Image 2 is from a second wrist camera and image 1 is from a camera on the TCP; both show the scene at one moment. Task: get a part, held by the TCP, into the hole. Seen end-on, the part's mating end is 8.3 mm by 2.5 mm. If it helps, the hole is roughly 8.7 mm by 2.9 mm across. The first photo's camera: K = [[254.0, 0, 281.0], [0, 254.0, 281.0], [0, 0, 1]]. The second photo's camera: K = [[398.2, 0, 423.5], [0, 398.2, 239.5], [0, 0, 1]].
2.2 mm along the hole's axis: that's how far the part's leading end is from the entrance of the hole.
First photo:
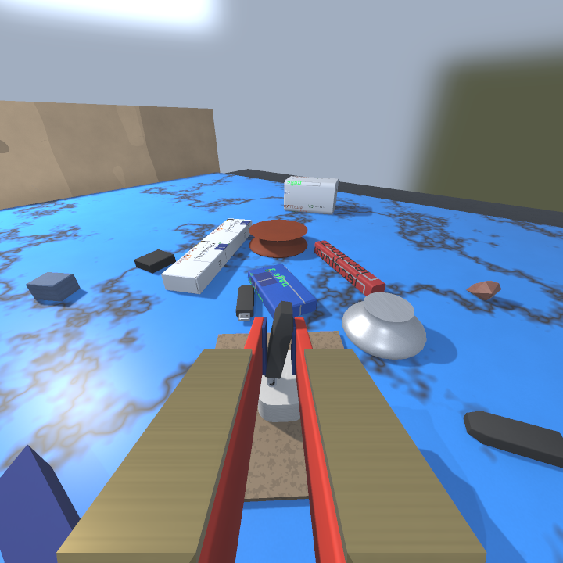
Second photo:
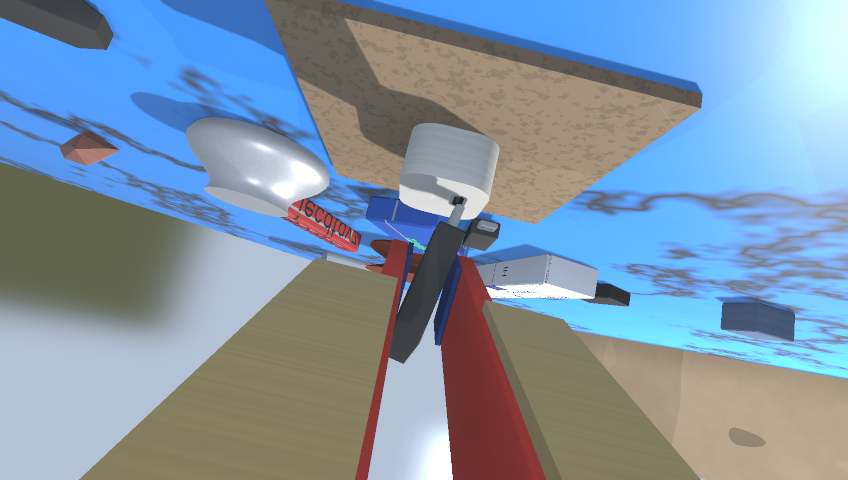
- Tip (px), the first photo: (270, 376)
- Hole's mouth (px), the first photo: (272, 378)
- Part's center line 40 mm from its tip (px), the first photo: (285, 314)
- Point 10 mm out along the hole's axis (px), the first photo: (271, 364)
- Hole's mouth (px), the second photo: (457, 201)
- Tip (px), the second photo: (458, 208)
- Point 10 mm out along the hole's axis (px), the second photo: (450, 234)
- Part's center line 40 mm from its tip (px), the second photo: (400, 344)
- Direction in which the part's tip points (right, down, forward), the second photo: [0.39, -0.90, 0.21]
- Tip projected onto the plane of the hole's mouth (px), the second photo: (460, 201)
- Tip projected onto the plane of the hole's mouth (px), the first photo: (270, 379)
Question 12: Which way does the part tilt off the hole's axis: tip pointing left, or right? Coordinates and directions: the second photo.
Right
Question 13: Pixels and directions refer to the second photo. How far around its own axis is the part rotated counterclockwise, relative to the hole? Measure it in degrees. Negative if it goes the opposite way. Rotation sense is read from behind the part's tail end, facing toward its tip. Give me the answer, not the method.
-2
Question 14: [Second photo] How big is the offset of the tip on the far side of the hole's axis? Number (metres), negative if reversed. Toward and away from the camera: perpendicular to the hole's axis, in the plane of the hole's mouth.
-0.0006
